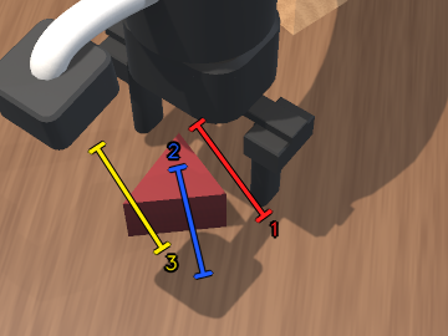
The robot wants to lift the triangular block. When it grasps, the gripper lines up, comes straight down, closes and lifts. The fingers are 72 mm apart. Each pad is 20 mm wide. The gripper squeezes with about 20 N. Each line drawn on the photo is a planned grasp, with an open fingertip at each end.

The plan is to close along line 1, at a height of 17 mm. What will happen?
A finger catches its edge, and pushes it aside.
